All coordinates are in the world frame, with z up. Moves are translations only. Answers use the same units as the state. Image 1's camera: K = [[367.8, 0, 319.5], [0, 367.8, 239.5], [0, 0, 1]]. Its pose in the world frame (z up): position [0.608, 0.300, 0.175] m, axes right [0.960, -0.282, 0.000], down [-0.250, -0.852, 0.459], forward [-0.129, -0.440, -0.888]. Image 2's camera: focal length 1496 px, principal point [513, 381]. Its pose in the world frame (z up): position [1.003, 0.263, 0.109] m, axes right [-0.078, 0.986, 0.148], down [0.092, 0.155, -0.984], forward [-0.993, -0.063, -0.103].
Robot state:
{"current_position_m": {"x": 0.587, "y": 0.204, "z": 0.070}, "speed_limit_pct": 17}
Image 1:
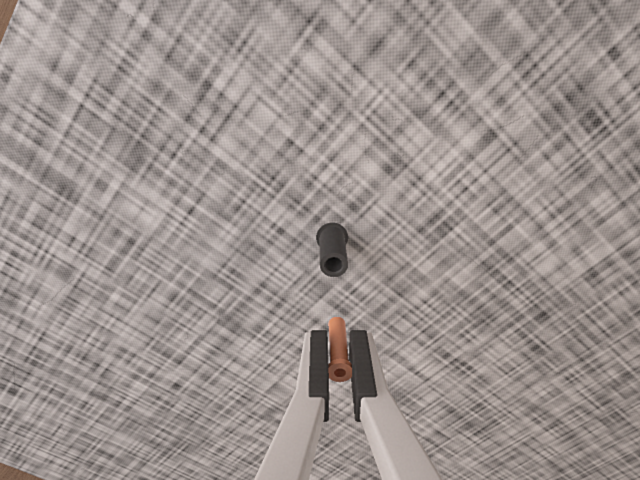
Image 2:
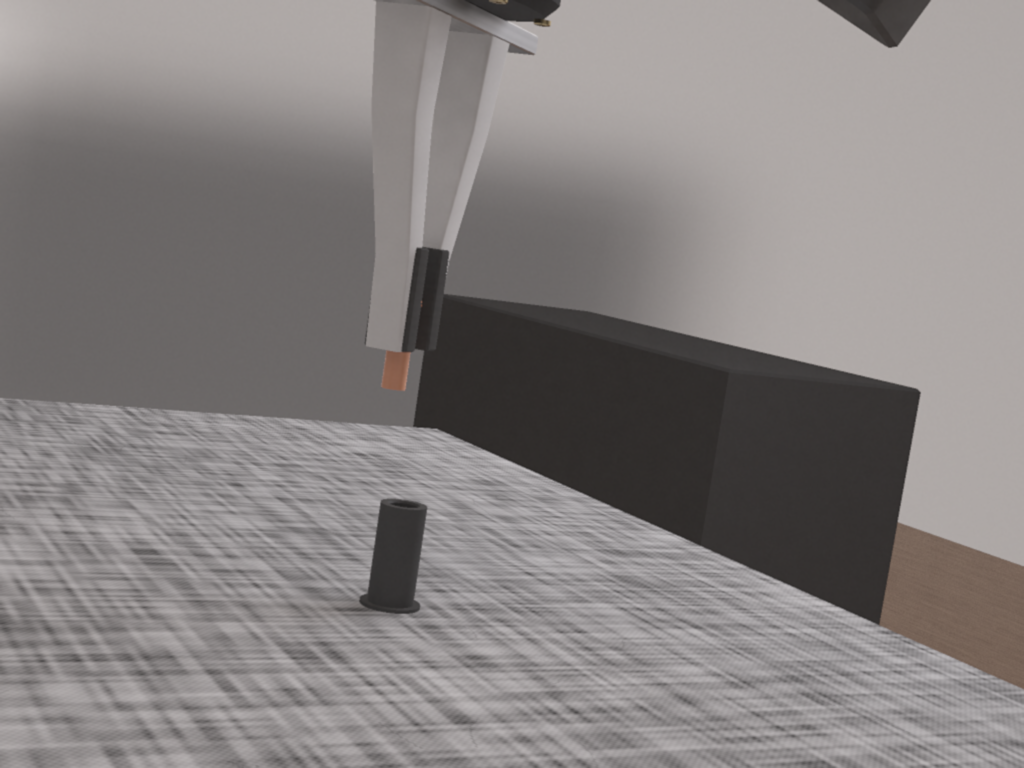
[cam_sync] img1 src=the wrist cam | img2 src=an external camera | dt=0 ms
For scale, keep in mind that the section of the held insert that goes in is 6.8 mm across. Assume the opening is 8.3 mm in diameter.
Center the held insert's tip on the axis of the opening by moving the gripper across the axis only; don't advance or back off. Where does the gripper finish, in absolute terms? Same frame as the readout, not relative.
{"x": 0.589, "y": 0.212, "z": 0.070}
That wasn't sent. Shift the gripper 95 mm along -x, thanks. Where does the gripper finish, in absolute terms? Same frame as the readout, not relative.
{"x": 0.492, "y": 0.204, "z": 0.070}
